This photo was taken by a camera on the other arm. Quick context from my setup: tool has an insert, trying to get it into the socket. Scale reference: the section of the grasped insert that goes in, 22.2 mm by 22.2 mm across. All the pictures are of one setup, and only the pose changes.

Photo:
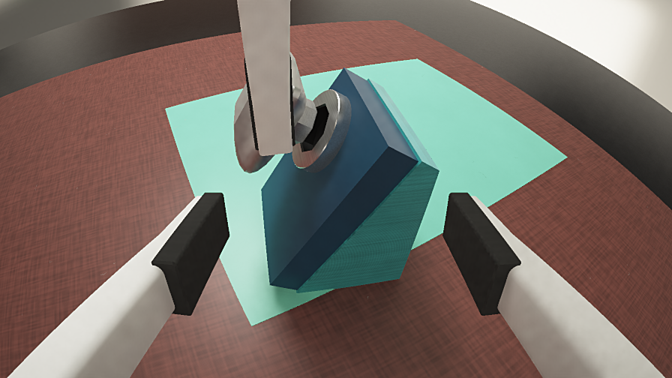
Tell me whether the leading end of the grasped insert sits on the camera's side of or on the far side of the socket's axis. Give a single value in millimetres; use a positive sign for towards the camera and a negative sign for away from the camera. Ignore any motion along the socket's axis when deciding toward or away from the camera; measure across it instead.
0.0
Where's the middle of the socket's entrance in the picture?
(313,127)
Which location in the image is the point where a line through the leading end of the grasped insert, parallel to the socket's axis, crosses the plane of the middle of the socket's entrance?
(313,127)
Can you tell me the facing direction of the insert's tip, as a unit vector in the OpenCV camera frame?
[0.81, 0.30, 0.51]

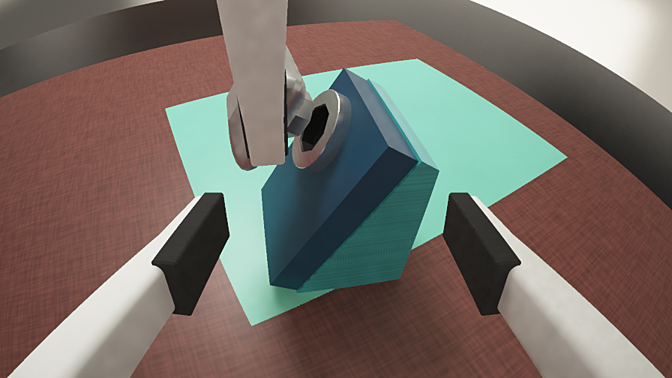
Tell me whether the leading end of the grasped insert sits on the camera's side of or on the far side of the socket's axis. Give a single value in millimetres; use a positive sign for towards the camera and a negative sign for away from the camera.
5.1
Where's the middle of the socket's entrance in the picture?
(313,127)
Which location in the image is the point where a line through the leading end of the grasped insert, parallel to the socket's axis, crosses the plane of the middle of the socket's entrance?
(319,124)
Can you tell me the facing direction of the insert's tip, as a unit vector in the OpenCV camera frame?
[0.78, 0.23, 0.58]

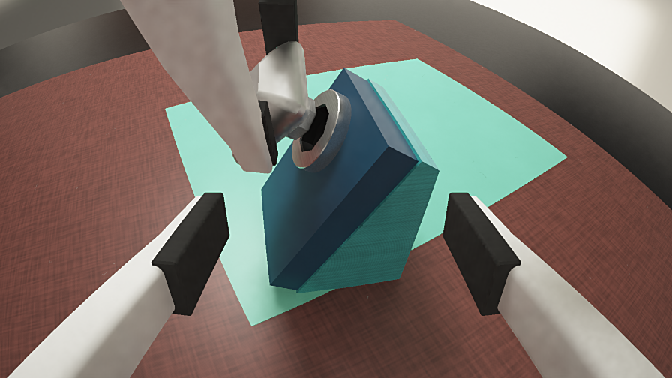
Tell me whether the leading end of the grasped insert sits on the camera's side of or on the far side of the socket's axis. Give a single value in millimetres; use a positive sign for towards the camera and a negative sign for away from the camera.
-2.5
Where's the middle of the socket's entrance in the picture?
(313,127)
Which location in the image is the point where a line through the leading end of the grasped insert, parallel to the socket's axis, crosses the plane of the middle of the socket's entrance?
(312,124)
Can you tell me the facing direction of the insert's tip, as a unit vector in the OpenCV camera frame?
[0.69, 0.30, 0.66]

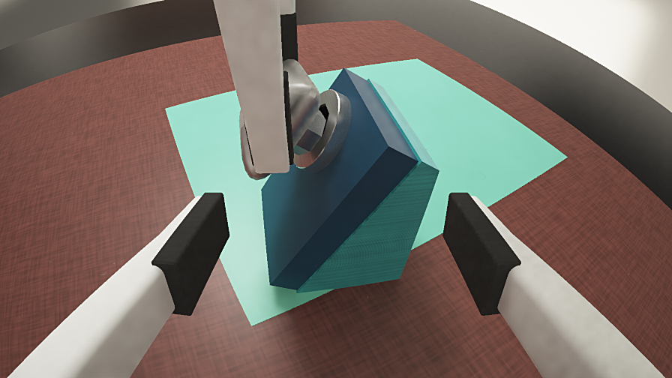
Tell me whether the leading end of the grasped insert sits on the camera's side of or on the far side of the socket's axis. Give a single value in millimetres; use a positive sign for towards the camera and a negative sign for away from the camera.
6.9
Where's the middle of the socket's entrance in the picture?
(313,127)
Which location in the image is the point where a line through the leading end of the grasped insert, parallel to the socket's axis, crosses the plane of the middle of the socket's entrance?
(316,136)
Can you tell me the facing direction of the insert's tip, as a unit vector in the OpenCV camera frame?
[0.77, 0.37, 0.53]

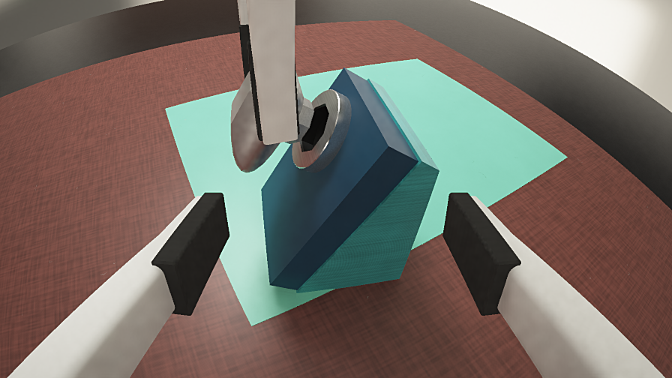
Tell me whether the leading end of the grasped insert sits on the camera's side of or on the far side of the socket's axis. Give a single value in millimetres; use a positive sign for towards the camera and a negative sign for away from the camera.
-0.1
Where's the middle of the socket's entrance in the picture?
(313,127)
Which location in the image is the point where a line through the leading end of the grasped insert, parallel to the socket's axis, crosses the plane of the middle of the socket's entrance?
(313,128)
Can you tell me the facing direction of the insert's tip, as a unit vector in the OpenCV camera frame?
[0.80, 0.29, 0.52]

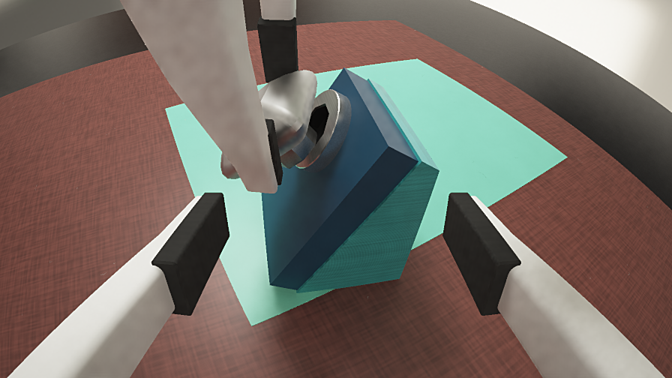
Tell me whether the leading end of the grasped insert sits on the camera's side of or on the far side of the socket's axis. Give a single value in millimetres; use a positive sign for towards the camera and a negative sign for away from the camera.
5.9
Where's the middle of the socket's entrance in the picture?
(313,127)
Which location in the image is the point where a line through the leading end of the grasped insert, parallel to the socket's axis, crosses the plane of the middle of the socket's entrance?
(307,154)
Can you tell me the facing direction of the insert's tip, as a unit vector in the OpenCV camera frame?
[0.62, 0.60, 0.51]
